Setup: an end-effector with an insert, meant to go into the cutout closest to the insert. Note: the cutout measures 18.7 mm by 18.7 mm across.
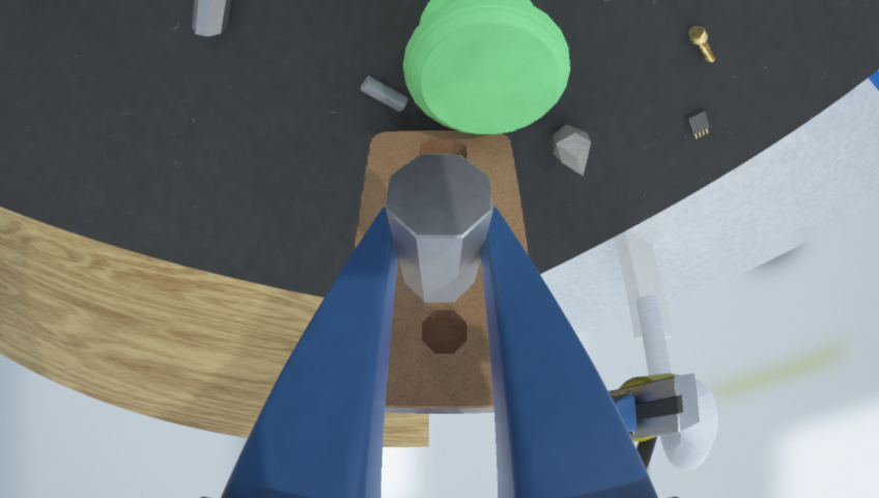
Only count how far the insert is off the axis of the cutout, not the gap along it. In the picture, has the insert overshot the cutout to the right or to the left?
It has overshot to the left.
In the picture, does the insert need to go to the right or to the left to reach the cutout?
It needs to go to the right.
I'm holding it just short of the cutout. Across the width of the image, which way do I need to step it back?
To the right.
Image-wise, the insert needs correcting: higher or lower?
Lower
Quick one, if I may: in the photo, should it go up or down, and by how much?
Down, 5.0 mm
